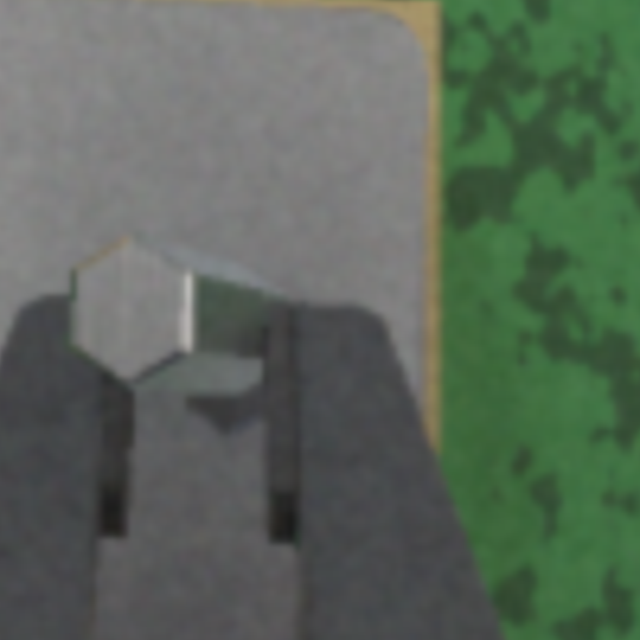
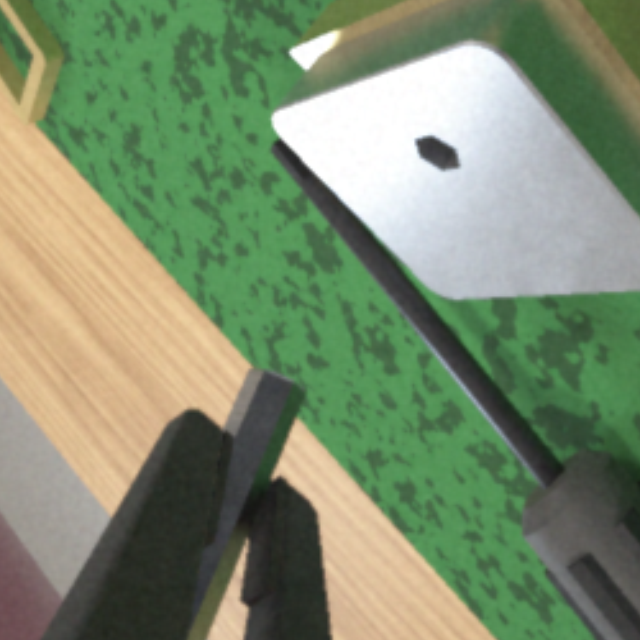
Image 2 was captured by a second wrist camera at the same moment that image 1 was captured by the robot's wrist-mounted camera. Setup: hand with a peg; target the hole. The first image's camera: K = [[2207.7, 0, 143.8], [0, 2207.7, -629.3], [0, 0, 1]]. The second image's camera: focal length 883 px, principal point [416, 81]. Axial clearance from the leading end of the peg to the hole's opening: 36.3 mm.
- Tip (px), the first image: [239, 327]
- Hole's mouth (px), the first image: [231, 383]
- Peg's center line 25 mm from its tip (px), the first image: [146, 312]
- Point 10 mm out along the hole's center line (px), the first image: [233, 390]
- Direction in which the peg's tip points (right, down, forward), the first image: [0.23, 0.41, 0.88]
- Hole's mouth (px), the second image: [437, 153]
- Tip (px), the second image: [279, 377]
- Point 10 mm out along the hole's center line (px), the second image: [404, 207]
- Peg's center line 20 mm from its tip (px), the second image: [203, 556]
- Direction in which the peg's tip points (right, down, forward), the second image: [0.34, -0.81, 0.48]
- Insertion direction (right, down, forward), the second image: [0.45, -0.67, 0.59]
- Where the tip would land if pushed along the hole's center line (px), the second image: [416, 159]
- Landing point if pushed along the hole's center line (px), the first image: [232, 316]
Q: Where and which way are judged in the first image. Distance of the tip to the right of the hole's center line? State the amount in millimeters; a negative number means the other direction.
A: 0.1
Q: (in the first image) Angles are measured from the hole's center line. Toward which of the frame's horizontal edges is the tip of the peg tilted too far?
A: Toward the bottom edge
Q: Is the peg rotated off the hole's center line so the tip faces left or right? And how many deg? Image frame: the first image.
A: Right, 12°
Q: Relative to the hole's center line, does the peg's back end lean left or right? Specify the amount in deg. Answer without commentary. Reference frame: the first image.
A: Left, 12°
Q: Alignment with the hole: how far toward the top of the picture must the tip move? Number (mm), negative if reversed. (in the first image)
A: -4.8
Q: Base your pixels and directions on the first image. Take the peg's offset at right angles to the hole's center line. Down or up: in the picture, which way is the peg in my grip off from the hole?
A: up
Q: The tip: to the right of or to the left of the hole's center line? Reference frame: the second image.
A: Left
